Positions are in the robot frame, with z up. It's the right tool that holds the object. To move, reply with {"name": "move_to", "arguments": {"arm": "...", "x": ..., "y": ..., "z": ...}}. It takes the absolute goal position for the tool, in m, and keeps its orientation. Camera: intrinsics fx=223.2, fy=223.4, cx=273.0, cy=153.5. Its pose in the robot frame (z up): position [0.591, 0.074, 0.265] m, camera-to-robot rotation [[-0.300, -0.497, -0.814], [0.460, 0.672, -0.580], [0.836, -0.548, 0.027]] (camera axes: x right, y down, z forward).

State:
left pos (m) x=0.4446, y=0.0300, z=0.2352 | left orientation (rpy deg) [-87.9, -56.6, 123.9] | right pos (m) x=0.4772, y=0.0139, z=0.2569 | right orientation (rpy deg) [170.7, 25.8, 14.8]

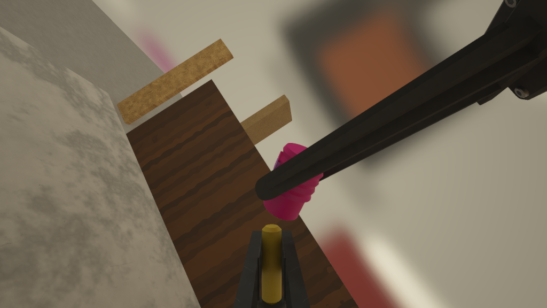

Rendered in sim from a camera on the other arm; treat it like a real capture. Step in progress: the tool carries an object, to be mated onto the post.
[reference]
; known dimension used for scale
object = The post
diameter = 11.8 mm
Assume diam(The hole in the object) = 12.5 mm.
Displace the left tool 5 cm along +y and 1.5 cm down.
{"name": "move_to", "arguments": {"arm": "left", "x": 0.4446, "y": 0.0800, "z": 0.2202}}
